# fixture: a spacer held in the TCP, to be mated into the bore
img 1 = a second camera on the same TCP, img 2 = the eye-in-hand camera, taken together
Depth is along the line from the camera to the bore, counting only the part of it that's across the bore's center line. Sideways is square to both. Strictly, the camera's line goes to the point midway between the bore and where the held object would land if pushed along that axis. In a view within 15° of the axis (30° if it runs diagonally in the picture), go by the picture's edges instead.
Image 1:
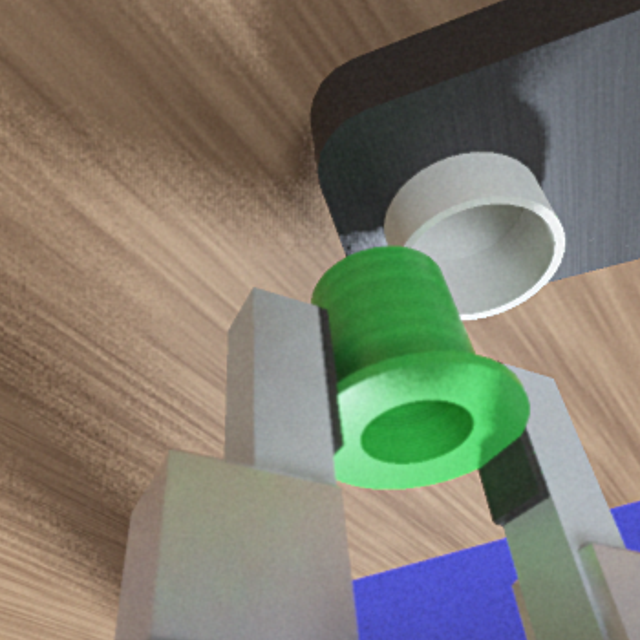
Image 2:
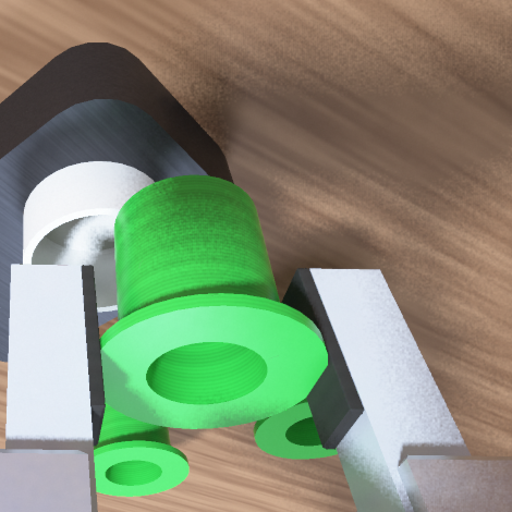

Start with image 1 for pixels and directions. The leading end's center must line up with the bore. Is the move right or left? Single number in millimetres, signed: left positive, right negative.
-18.2
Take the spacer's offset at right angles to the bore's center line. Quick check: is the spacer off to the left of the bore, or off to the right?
It's off to the left.
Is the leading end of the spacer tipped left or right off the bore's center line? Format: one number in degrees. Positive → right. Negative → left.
-3
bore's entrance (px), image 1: (477, 264)
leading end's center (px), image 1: (377, 298)
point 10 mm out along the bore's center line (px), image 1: (492, 303)
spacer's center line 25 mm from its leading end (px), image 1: (409, 409)
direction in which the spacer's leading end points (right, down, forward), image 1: [-0.05, -0.72, 0.69]
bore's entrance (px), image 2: (98, 264)
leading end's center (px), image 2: (184, 228)
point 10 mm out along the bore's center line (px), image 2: (102, 305)
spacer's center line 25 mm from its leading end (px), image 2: (201, 348)
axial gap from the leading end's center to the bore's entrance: 2.4 mm
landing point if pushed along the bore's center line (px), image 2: (182, 218)
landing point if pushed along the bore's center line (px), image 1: (375, 289)
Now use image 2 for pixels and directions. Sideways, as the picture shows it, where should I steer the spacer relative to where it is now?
Further left
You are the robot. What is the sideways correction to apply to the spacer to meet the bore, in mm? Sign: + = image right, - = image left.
-16.1 mm
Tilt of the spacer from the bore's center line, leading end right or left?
right
